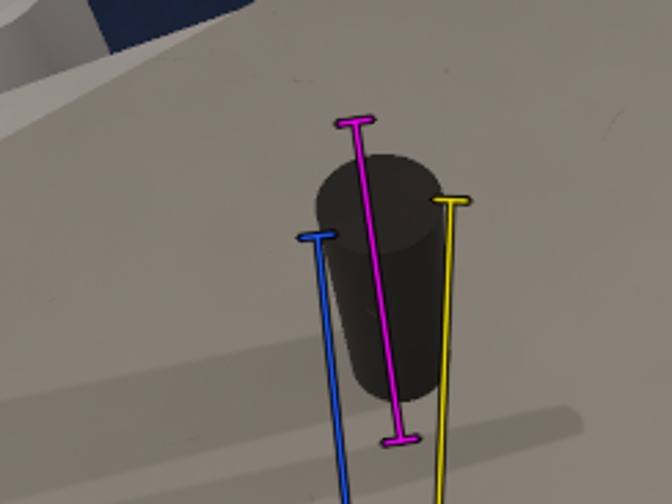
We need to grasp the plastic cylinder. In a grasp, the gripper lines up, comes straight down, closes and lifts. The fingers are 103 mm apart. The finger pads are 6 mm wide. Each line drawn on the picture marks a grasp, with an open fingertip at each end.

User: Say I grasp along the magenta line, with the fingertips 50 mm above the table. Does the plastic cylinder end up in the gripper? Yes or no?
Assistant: Yes
